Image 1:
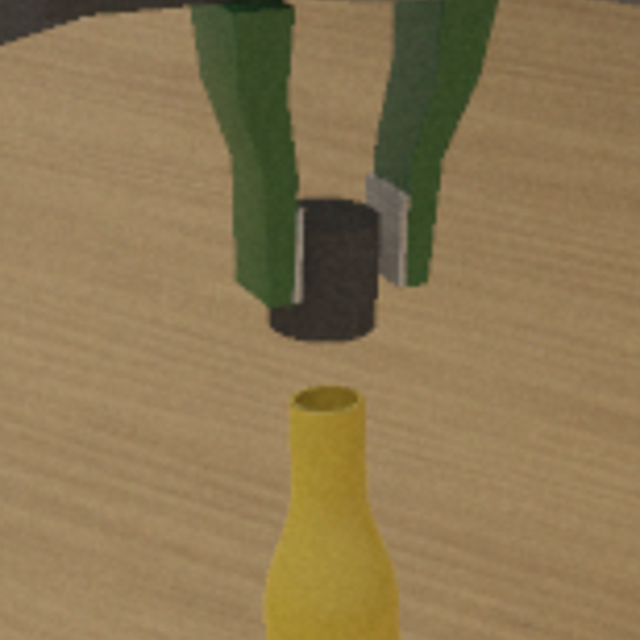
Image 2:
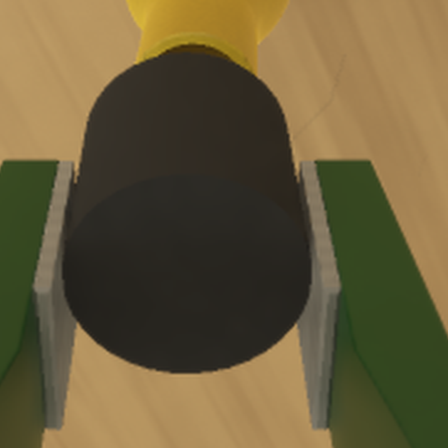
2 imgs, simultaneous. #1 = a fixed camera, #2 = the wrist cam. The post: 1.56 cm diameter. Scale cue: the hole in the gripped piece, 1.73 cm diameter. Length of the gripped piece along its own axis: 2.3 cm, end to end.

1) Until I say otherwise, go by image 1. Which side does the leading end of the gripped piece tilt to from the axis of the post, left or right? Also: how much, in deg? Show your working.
Leading end at (321, 323)
20 mm back along its center line: (325, 230)
If it were straight, that would be at (319, 230)
The difference has a component of 6.6 px right
At about 4.98 px/mm, that's 6.6 / 4.98 = 1.3 mm
Its rear end leans asin(1.3 / 20) = 4° that way, so its leading end points left
Final answer: left, 4 degrees
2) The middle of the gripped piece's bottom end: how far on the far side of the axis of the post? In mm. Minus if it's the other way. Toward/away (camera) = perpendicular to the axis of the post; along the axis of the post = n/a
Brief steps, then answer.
Image 1: leading end at (321, 323), post at (326, 398)
Image 2: leading end at (186, 142), post at (193, 91)
Let g be the gap along the axis, d the offset away from image 1's camera, and s the offset to the right in image 1
s ≈ -0.7 mm
In image 1 it looks 15.1 mm out along the axis: 0.92 g + 0.38 d = 15.1
In image 2 it looks 5.5 mm out along the axis: 0.44 g - 0.84 d + 0.32 s = 5.5
Solving: g = 15.8 mm, d = 1.5 mm
Final answer: 1.5
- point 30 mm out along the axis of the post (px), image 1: (323, 259)
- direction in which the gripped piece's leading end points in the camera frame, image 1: [-0.06, 0.97, 0.24]
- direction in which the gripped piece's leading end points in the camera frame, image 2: [0.00, -0.47, 0.88]
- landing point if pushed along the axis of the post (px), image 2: (194, 80)
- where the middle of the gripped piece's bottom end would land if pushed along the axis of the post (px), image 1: (323, 396)
